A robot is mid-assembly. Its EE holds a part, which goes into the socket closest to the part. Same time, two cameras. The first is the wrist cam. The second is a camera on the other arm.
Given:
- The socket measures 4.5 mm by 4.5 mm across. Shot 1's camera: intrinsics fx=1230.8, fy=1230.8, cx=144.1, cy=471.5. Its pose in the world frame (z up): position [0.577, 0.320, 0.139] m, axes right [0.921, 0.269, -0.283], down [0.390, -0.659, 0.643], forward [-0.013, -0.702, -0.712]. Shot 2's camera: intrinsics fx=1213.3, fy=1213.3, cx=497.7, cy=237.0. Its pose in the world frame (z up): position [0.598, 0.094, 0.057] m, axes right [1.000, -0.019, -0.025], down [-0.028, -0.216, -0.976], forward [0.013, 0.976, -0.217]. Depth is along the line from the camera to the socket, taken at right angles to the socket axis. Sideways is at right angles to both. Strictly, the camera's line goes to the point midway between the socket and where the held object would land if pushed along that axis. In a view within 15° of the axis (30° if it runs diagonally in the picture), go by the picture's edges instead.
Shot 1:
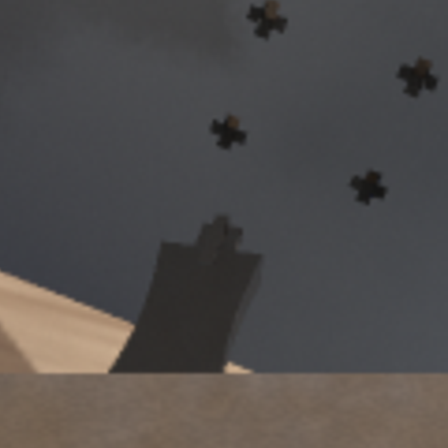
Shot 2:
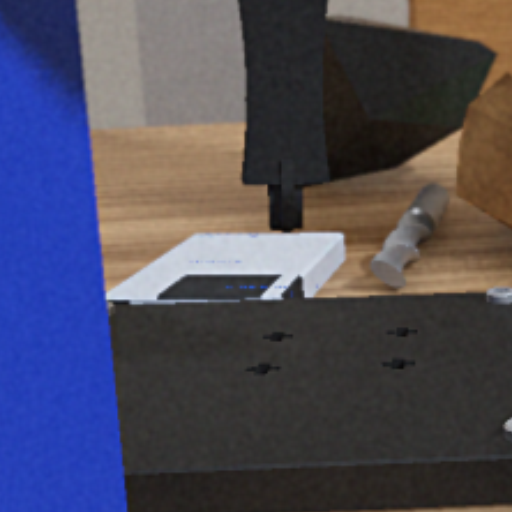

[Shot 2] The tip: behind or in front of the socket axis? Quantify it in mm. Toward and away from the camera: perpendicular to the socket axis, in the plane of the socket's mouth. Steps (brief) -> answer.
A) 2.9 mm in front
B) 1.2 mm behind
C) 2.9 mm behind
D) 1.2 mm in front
Shot 2: tip at (286, 228), socket at (262, 368)
Shot 1: tip at (222, 230), socket at (228, 132)
Let g be the gap along the axis, d the offset away from shot 2's camera, and s the offset to the right in shot 2
s ≈ 4.2 mm
In shot 2 it looks 17.5 mm out along the axis: 0.95 g + 0.31 d = 17.5
In shot 1 it looks 9.2 mm out along the axis: 0.49 g - 0.84 d - 0.25 s = 9.2
Solving: g = 18.8 mm, d = -1.2 mm
Answer: D
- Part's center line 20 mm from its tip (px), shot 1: (181, 342)
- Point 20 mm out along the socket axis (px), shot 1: (184, 216)
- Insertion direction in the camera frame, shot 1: [0.28, -0.64, 0.71]
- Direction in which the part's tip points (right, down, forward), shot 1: [0.24, -0.68, 0.70]
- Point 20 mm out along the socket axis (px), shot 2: (252, 220)
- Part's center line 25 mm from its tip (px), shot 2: (283, 31)
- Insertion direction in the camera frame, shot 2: [0.02, 0.98, 0.22]
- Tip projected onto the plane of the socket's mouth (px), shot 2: (295, 369)
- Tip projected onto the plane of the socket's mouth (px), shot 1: (260, 150)

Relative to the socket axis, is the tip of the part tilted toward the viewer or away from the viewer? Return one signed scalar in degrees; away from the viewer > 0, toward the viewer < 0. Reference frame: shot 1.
-1
